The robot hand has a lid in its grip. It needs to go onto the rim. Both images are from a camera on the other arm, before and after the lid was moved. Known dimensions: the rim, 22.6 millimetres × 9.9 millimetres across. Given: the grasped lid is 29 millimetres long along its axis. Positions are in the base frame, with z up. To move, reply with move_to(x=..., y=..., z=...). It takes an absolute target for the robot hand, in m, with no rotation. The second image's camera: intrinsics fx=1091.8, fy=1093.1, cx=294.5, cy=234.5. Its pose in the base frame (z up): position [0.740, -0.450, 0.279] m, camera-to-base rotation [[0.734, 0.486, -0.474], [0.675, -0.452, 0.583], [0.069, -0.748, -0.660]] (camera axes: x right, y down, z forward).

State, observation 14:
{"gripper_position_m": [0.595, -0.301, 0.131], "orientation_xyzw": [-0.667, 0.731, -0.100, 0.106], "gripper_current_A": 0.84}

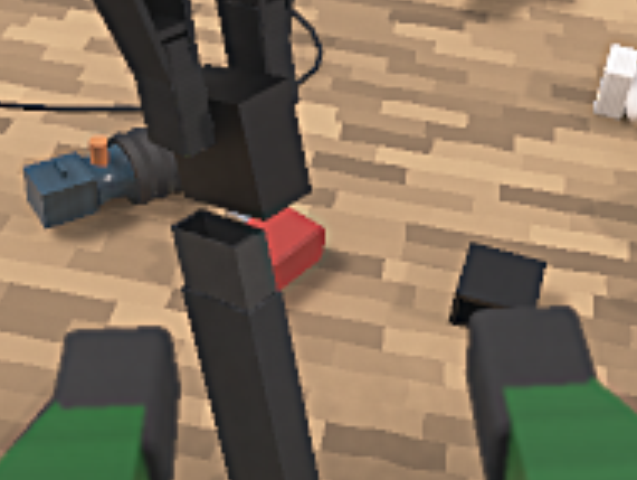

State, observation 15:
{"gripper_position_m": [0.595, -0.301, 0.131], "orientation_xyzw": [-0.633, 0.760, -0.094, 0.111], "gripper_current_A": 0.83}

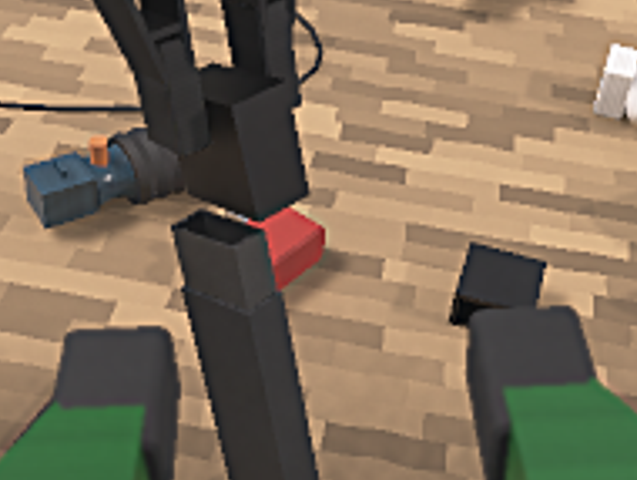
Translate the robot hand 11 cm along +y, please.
move_to(x=0.595, y=-0.191, z=0.131)
